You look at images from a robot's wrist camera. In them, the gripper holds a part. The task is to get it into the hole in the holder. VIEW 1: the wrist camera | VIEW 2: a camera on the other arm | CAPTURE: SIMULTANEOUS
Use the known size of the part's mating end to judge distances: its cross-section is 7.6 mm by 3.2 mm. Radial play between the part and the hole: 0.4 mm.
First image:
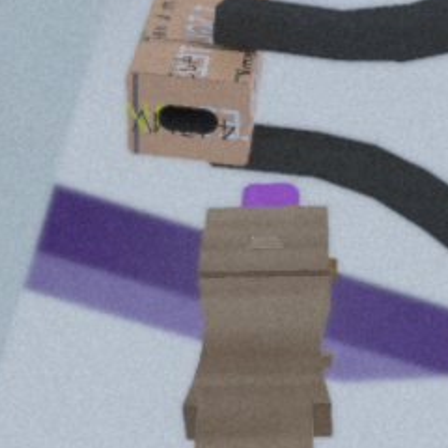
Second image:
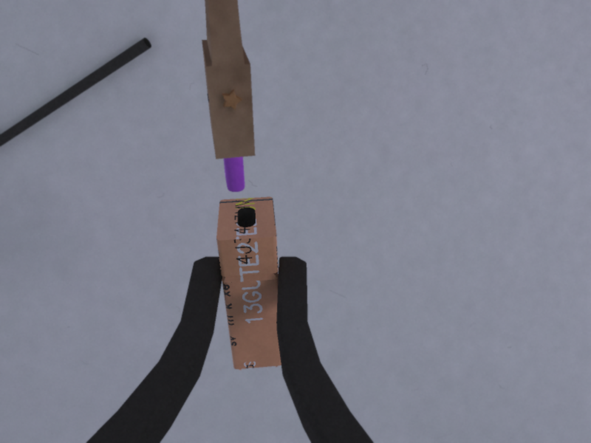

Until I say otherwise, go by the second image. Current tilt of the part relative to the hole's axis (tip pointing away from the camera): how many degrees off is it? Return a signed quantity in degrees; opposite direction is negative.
2

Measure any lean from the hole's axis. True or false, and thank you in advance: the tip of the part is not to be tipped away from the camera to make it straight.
True

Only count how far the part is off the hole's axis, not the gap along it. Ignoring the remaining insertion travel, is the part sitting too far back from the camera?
No.

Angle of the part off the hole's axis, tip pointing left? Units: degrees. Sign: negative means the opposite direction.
1

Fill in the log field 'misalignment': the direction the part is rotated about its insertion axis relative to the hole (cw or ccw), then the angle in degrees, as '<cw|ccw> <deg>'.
ccw 6

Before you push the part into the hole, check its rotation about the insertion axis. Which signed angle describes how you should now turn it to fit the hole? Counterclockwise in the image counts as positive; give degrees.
-6°

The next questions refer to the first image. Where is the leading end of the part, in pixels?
[270, 192]

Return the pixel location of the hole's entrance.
[187, 119]

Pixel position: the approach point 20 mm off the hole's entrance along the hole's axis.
[168, 195]

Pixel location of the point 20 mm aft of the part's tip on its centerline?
[266, 279]

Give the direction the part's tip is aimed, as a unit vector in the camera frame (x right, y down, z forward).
[-0.04, -0.65, 0.76]

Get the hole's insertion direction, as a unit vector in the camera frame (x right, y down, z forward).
[0.00, -0.66, 0.75]

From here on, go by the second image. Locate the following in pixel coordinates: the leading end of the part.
[234, 181]

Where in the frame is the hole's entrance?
[246, 217]

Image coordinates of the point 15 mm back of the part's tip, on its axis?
[228, 101]

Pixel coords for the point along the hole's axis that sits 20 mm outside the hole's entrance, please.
[238, 131]

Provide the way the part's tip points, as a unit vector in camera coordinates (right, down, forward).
[-0.01, 0.82, 0.58]

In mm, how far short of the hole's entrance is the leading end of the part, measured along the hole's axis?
15 mm

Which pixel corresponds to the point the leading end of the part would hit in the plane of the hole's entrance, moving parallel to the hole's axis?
[241, 250]

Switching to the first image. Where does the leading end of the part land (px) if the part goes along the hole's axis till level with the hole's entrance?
[278, 135]

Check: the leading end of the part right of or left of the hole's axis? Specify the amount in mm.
13 mm right
